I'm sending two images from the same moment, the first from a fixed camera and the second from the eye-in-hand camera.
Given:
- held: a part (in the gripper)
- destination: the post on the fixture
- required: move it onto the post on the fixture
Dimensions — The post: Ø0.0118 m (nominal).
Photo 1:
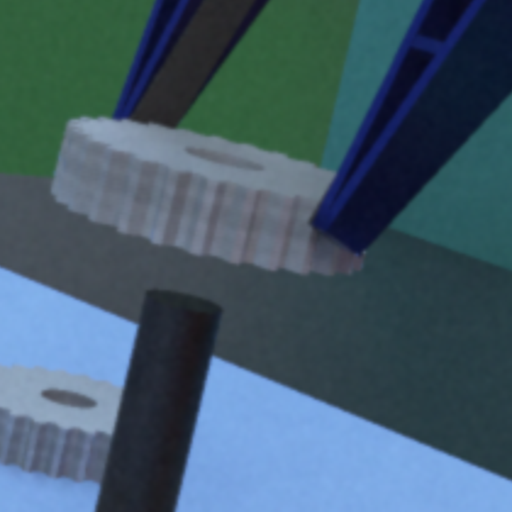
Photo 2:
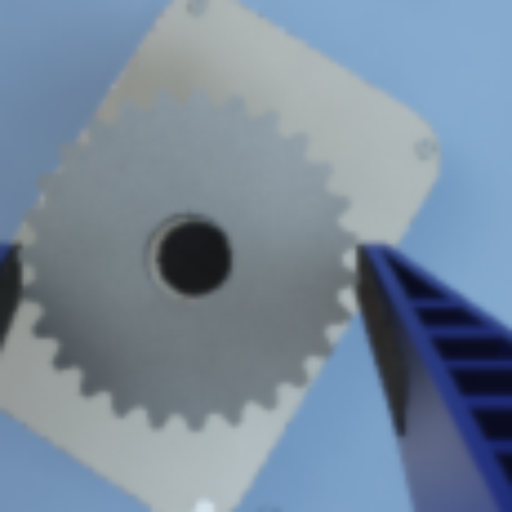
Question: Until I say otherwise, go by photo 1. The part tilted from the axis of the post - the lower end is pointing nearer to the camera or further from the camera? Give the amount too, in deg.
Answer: Further, 0.9°
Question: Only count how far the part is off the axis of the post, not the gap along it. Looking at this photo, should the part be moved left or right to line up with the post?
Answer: It should be moved left.
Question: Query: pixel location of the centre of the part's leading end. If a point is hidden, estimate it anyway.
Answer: x=207, y=226
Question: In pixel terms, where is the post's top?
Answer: x=184, y=301
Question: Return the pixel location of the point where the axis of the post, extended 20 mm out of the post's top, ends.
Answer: x=215, y=169
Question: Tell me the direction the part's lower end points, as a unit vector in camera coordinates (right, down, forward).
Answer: [-0.24, 0.97, 0.05]
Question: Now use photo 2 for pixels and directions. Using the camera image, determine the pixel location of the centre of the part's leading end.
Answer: x=190, y=259
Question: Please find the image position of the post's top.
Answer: x=194, y=258
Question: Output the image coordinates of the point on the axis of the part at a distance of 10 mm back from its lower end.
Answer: x=188, y=257
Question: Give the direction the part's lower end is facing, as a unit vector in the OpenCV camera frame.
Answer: [0.00, 0.13, 0.99]
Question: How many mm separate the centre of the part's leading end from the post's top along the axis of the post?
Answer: 11.5 mm
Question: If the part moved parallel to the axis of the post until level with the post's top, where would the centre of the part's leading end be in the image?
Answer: x=190, y=262
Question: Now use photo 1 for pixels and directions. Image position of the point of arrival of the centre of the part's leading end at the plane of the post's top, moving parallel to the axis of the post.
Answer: x=189, y=302
